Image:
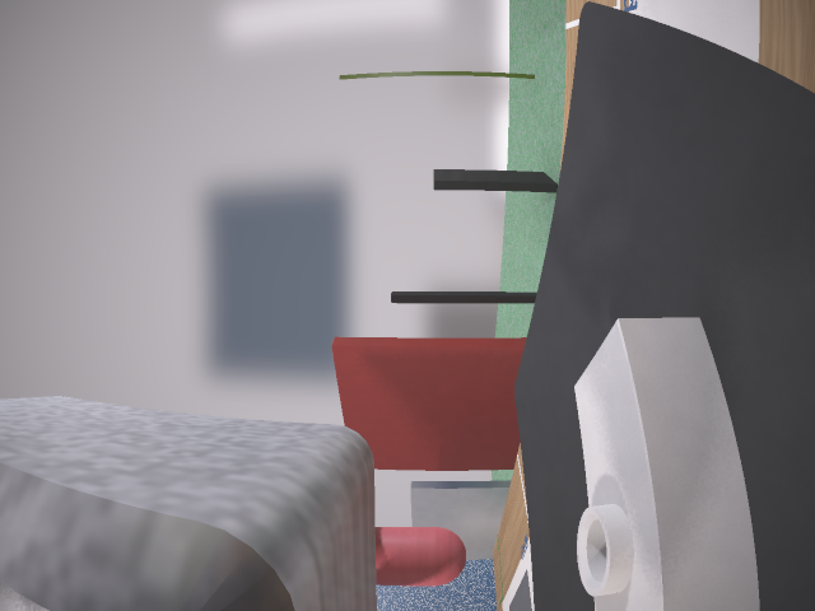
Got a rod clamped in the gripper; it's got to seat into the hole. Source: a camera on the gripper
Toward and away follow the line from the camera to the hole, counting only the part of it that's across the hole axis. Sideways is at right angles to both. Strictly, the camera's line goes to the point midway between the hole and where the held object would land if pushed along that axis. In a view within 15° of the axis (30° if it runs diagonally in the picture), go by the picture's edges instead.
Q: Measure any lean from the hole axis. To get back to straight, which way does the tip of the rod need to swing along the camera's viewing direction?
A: Away from the camera
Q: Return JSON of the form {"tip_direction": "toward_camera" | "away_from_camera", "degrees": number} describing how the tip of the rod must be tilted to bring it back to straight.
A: {"tip_direction": "away_from_camera", "degrees": 5}
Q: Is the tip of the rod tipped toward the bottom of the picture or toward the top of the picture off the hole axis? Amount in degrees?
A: 1° up
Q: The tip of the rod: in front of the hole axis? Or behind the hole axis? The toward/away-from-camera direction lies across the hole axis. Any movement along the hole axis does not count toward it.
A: behind
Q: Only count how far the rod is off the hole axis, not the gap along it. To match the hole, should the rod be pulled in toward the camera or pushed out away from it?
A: Pulled in
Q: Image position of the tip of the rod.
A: (466, 555)
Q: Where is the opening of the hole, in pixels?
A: (591, 551)
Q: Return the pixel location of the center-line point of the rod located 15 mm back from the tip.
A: (417, 556)
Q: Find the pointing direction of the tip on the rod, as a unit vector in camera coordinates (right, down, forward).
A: [0.99, -0.07, -0.12]
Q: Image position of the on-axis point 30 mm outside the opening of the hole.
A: (498, 559)
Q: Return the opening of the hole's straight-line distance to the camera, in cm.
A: 14.5 cm
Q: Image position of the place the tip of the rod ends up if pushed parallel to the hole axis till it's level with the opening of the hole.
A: (587, 546)
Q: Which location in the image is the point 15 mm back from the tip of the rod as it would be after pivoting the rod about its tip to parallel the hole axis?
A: (417, 555)
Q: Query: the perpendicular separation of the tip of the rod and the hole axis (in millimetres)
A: 4.2
